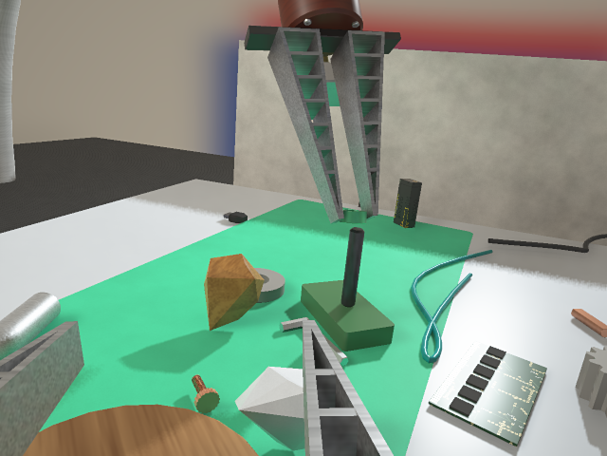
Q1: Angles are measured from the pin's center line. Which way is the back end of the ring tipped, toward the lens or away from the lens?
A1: Away from the lens
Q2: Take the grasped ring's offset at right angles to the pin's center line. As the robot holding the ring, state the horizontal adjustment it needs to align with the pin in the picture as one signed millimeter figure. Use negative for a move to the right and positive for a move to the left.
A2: -5 mm
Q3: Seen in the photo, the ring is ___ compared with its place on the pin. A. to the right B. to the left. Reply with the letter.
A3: B
